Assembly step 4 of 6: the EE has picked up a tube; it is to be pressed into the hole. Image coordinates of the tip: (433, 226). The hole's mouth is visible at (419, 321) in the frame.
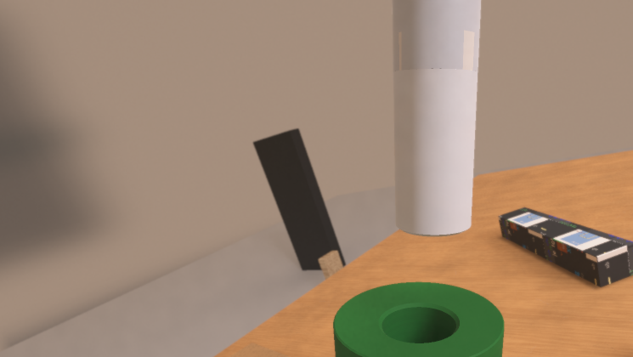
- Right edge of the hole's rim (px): (456, 321)

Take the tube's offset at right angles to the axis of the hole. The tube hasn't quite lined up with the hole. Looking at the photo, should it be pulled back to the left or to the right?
It should be pulled back to the left.

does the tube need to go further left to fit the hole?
yes

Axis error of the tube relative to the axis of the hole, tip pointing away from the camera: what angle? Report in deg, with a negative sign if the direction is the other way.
0.0
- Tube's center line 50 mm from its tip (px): (435, 67)
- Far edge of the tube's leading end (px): (432, 218)

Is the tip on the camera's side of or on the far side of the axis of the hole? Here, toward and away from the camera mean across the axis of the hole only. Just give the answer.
Far side
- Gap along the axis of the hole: 0.0339 m
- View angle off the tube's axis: 74.2 degrees
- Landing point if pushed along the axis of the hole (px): (431, 315)
